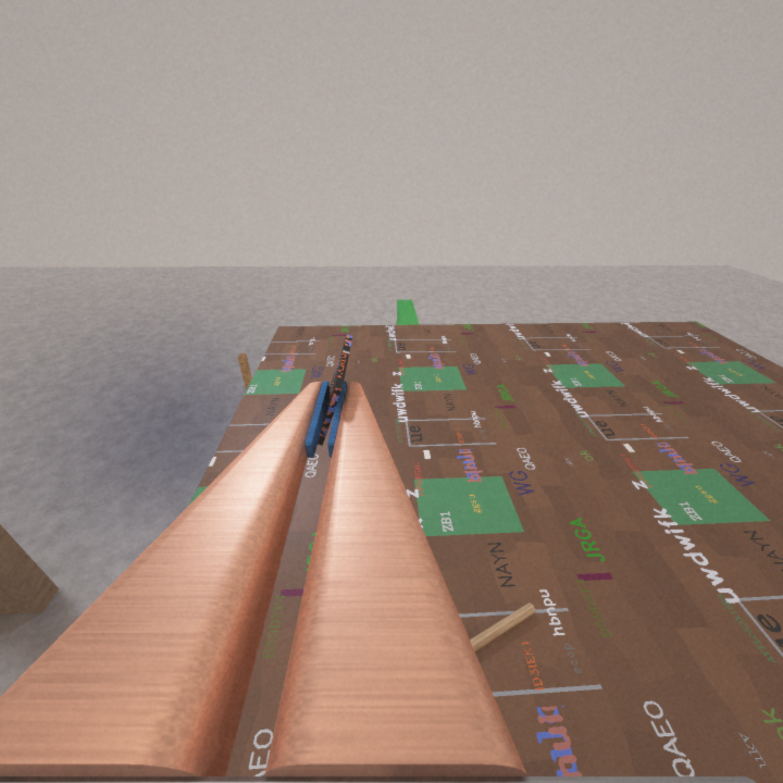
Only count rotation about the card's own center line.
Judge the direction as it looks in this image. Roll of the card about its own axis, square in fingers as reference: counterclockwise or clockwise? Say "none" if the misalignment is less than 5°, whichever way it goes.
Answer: clockwise

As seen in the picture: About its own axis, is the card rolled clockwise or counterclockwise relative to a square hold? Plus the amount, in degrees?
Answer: clockwise, 20°

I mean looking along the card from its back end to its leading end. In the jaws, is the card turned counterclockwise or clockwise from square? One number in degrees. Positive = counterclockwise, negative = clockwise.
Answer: -20

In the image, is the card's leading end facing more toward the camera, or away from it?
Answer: away
